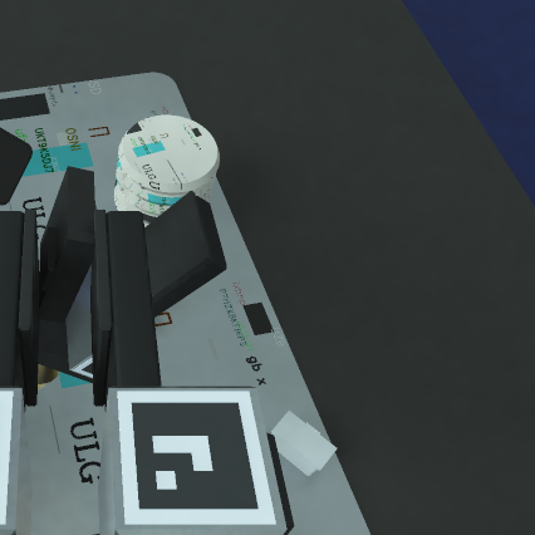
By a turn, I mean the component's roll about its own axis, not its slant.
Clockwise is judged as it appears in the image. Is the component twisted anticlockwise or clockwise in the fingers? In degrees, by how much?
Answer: 15° clockwise
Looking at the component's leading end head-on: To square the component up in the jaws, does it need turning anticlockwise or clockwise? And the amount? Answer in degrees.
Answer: 15° clockwise
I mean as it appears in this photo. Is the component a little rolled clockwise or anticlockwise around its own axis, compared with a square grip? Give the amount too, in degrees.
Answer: 15° clockwise
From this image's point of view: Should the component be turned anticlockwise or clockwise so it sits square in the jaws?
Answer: anticlockwise
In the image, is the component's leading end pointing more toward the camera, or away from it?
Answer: away
